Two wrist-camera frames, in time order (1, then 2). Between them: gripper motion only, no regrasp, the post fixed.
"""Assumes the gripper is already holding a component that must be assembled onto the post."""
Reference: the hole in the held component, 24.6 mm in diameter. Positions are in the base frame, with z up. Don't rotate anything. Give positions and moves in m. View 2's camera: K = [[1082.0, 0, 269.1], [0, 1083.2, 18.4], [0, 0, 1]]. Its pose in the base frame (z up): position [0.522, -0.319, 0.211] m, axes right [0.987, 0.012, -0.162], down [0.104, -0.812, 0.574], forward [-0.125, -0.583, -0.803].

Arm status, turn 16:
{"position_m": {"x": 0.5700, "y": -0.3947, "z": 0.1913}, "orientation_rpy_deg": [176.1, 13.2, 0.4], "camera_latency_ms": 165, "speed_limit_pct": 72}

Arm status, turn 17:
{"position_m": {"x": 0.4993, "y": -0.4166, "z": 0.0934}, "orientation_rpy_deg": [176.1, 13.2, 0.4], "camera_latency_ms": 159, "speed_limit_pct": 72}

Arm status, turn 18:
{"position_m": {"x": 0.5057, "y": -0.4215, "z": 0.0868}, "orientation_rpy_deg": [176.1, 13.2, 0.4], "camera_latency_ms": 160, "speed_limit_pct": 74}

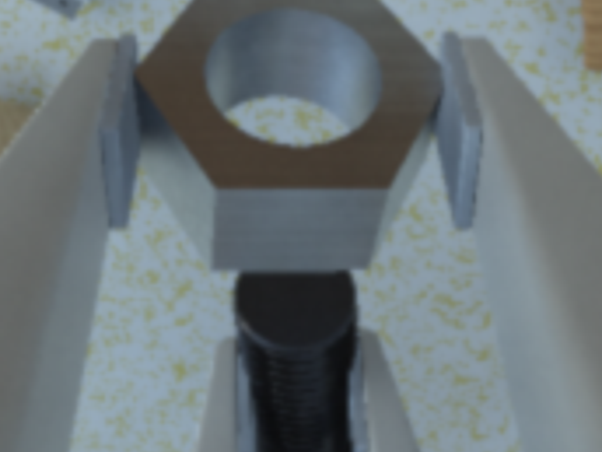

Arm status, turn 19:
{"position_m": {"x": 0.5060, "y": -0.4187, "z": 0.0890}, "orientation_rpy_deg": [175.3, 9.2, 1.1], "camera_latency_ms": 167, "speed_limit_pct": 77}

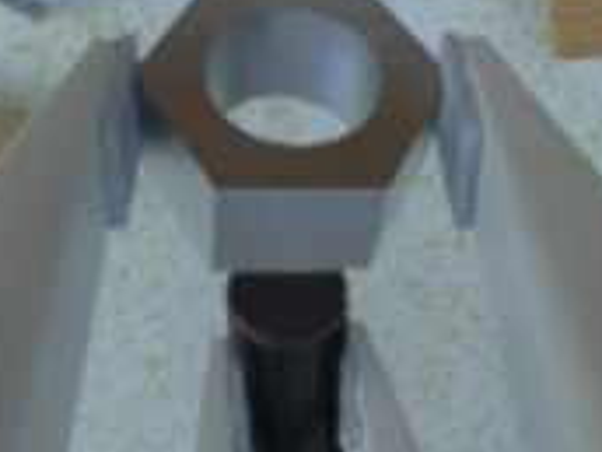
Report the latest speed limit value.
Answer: 77%

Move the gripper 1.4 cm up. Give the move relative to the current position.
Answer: {"x": 0.0000, "y": 0.0000, "z": 0.0140}

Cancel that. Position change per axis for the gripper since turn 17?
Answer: {"x": 0.0067, "y": -0.0021, "z": -0.0044}
